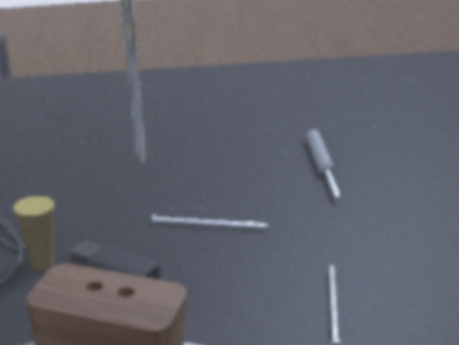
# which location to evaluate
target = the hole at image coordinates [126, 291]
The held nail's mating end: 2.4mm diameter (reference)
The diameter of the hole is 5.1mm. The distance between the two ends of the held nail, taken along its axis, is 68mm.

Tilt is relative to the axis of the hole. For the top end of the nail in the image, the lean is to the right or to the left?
left
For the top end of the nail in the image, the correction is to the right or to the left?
right
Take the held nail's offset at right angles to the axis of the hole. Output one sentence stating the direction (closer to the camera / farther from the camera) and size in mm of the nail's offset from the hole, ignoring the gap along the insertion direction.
The nail is 5.7 mm closer to the camera.
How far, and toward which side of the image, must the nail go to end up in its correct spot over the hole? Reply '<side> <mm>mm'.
left 5.2mm
